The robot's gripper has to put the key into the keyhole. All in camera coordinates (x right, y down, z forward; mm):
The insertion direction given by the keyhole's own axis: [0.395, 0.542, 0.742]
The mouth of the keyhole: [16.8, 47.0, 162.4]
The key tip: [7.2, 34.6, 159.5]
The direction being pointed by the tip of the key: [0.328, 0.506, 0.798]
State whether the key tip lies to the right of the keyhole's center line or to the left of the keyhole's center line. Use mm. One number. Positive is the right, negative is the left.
-4.9
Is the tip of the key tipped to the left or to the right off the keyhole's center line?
Left
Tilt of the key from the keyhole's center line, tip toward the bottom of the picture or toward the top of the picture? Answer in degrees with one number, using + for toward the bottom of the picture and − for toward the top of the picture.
-4
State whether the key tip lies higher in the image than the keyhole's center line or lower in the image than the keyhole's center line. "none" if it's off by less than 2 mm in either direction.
Higher
